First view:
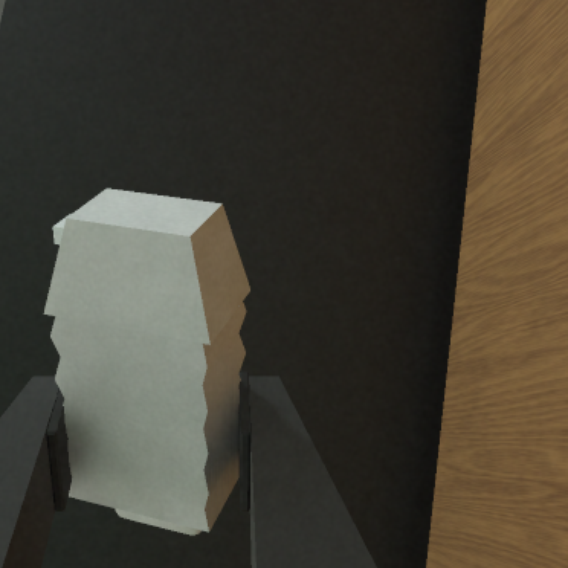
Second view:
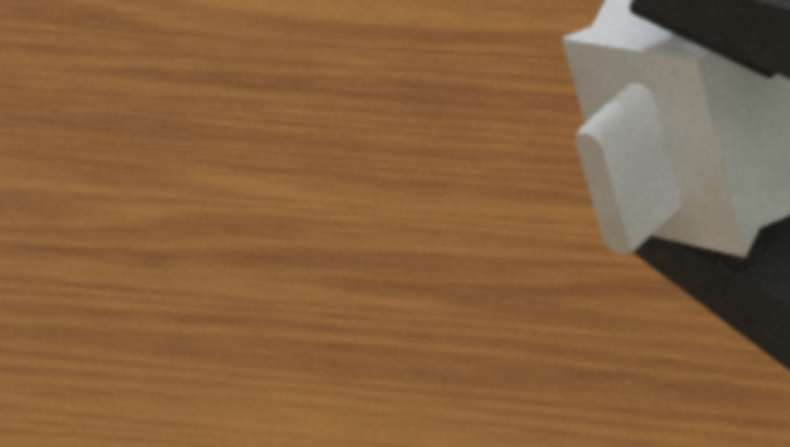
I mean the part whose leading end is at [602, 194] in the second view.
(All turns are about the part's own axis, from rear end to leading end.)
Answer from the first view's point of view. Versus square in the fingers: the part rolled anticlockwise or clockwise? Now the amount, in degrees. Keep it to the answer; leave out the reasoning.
clockwise, 20 degrees
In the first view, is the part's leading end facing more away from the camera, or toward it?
away
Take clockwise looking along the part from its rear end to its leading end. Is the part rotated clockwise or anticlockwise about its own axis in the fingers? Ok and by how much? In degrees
clockwise, 20 degrees
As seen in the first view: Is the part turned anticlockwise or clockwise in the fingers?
clockwise
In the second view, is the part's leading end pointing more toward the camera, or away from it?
toward
